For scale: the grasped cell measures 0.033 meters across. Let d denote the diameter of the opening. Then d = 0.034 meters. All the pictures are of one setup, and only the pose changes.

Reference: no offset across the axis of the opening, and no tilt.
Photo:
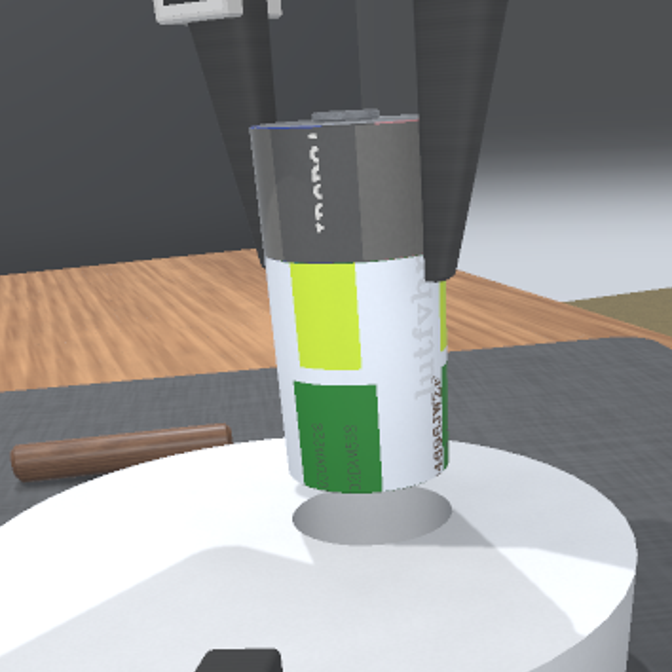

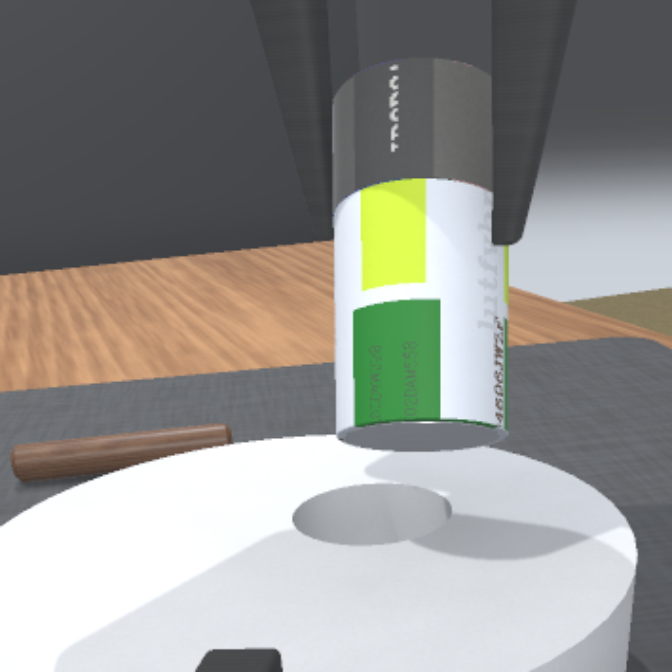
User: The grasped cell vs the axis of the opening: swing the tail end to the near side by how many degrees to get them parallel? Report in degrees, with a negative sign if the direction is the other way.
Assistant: 28

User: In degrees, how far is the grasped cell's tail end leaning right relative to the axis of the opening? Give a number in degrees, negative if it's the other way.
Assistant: 2

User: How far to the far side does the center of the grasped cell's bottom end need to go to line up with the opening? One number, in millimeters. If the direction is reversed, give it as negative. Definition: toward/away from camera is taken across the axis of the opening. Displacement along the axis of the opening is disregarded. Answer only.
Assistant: 9.6

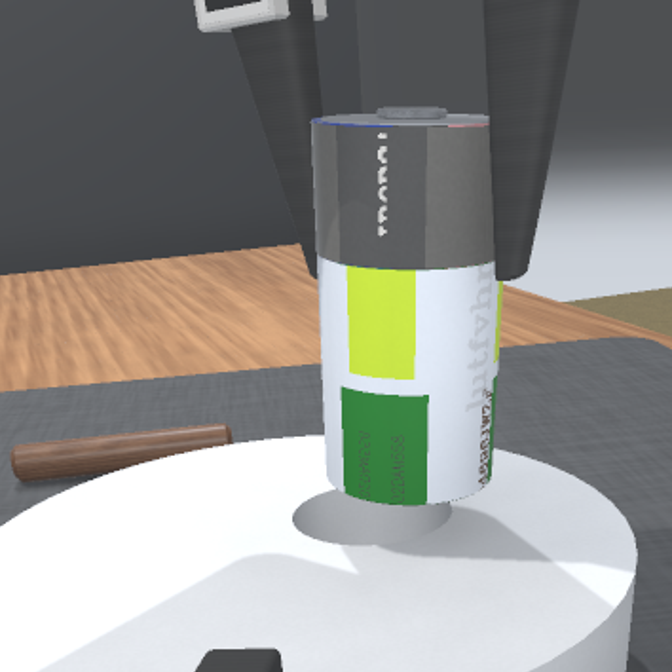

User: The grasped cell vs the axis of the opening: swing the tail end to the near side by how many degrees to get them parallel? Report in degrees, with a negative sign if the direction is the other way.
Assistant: -2

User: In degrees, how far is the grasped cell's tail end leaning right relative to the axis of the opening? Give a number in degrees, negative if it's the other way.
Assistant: 3

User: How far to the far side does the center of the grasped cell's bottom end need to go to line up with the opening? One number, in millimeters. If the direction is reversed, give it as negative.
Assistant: 6.4

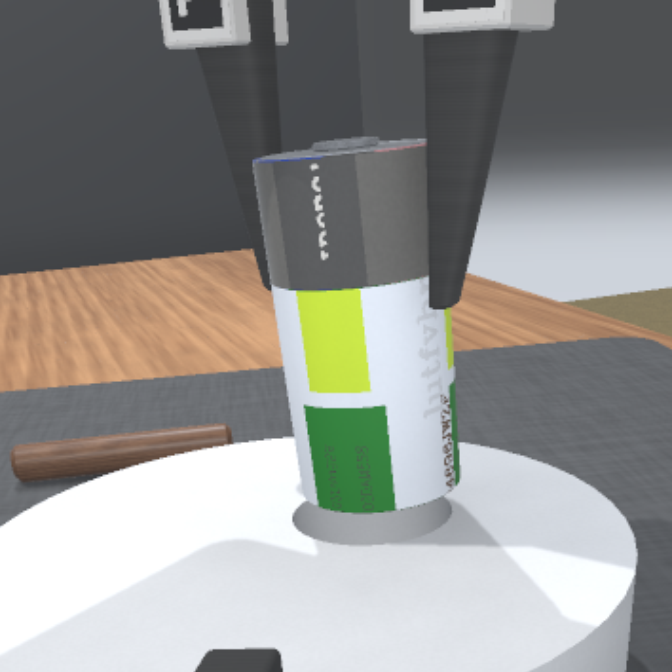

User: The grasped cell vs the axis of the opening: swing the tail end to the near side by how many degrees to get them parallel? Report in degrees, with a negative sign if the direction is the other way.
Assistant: 1

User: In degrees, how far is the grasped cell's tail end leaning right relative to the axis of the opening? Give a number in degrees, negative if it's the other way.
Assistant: -2

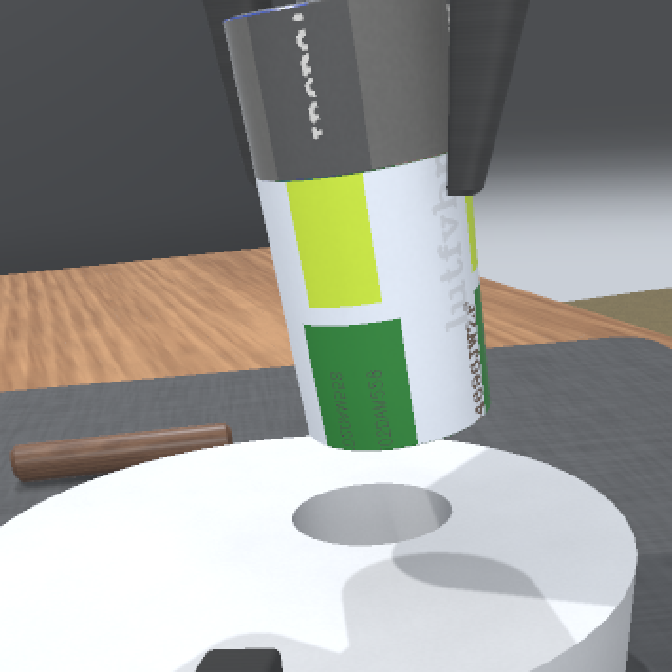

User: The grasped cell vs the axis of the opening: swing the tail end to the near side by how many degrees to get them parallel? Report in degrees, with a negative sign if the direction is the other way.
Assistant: -3

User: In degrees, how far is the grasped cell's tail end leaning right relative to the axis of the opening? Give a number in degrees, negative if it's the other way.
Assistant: -6

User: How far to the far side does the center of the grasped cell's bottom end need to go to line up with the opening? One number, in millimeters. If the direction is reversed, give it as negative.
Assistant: 19.2
